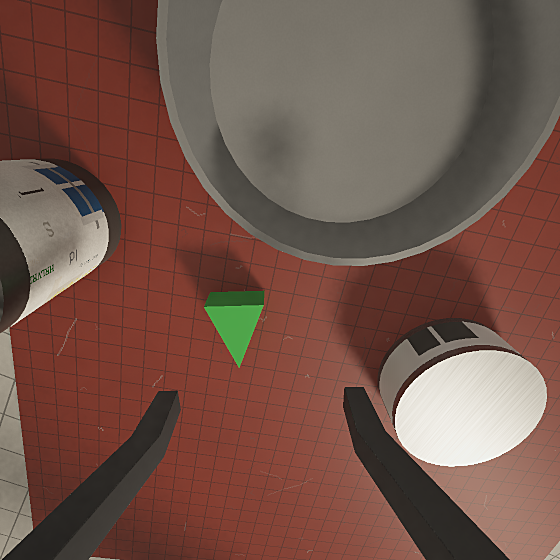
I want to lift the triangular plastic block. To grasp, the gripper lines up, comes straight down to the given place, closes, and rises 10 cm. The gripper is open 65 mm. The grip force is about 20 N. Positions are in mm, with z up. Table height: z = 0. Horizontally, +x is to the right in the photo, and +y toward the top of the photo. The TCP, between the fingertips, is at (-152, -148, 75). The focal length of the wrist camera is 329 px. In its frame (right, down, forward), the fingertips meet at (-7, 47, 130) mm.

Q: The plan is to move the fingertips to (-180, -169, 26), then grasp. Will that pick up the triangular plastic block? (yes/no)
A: no

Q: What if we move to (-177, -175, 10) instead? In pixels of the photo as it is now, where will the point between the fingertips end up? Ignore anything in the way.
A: (224, 359)

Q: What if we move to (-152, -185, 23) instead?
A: (266, 386)

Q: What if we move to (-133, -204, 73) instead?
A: (304, 490)
